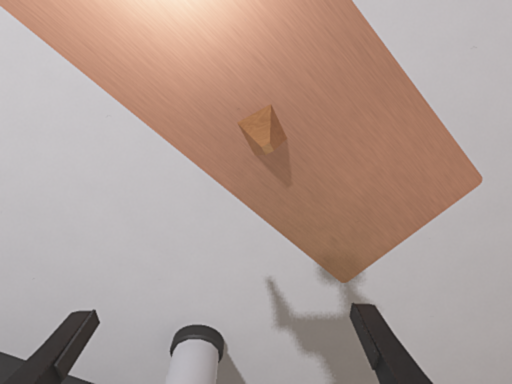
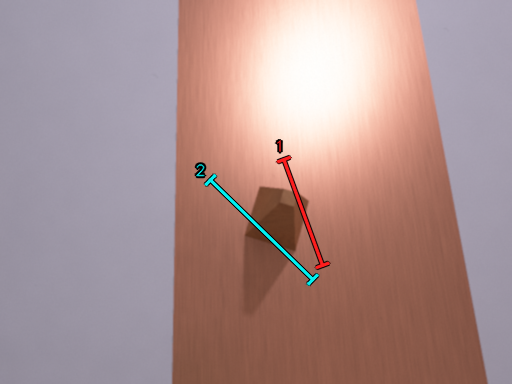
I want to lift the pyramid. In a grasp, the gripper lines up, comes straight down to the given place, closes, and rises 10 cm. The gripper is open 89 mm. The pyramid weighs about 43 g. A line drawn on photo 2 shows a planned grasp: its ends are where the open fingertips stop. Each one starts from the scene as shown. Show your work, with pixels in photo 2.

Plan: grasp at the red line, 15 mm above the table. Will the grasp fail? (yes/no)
Open fingertips: [283, 159] and [322, 265]
Way in: clear.
The fingers overlap it by 35 mm from their tips.
They meet a corner or a slope.
That's too steep for friction to hold.
Answer: yes

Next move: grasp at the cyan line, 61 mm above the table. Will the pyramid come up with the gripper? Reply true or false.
Open fingertips: [210, 180] and [312, 279]
Way in: clear.
Between the pads: nothing. They close 4 mm to the side of it.
Answer: false
